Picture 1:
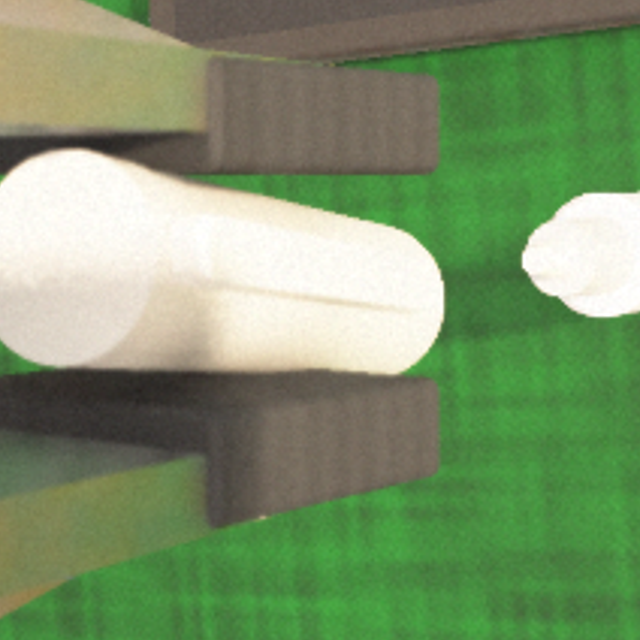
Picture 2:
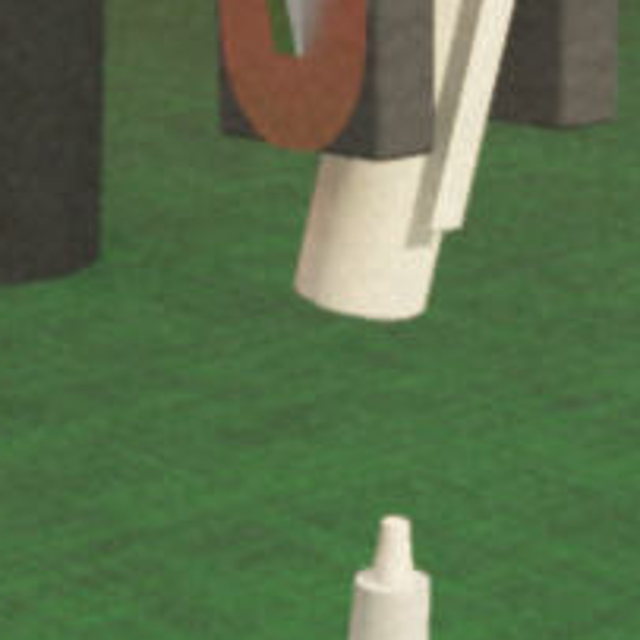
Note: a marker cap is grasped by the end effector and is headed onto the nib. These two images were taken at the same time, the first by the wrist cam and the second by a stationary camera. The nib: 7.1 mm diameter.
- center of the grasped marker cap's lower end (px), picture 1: [373, 301]
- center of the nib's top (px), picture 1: [533, 260]
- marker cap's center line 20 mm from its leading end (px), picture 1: [255, 284]
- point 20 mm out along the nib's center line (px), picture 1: [422, 270]
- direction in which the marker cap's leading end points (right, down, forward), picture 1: [0.46, 0.12, 0.88]
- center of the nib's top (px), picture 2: [395, 521]
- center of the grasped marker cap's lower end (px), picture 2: [358, 297]
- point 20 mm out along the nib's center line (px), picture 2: [407, 308]
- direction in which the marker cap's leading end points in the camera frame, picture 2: [-0.10, 0.89, 0.44]
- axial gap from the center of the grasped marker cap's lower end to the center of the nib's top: 2.03 cm
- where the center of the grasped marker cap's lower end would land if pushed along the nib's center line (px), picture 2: [347, 513]
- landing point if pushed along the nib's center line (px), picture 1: [490, 287]
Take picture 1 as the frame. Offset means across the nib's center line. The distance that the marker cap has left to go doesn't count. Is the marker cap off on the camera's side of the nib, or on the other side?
the other side
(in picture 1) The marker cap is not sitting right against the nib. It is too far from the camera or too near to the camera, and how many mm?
Too far from the camera, by 4.2 mm.
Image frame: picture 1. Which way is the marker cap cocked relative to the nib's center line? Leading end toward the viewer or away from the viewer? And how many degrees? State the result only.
7° away
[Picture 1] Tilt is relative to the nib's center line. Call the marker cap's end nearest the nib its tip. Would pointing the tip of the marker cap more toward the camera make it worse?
No
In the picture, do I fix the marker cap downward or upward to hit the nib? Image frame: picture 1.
Fix it upward in the picture.
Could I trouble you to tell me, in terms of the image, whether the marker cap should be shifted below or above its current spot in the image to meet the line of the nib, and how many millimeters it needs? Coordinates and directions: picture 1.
Above, 1.8 mm
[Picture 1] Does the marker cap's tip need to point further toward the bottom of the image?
No
